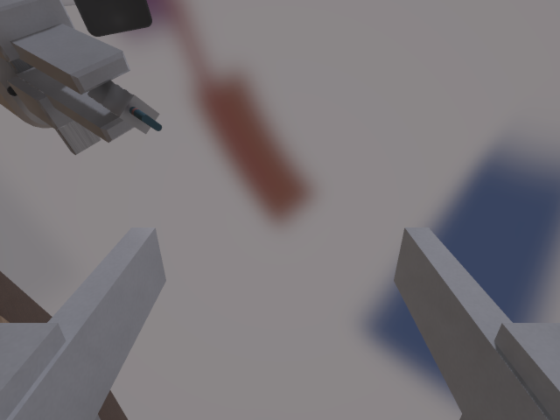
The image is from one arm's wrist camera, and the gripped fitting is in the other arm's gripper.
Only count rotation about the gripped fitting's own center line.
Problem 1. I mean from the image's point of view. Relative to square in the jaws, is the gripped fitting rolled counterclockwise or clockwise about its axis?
counterclockwise
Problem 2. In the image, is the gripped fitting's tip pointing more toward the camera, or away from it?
toward
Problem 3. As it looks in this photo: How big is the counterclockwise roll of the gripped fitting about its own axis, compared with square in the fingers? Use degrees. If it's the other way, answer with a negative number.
29.9
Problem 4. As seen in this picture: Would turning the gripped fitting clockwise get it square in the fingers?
yes
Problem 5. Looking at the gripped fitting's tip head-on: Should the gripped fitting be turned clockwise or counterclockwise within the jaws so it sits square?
clockwise
